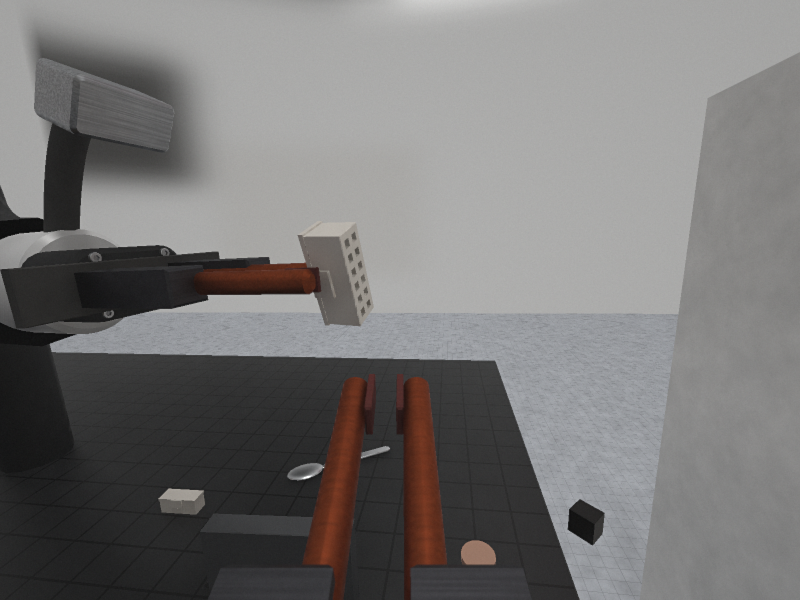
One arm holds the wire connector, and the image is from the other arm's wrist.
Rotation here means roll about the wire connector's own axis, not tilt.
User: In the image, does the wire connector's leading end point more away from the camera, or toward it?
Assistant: toward

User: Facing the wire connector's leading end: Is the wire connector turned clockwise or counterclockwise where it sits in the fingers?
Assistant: counterclockwise

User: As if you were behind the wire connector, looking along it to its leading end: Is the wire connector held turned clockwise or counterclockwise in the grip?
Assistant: clockwise

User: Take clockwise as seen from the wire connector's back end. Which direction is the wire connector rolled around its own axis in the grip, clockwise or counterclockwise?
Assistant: clockwise
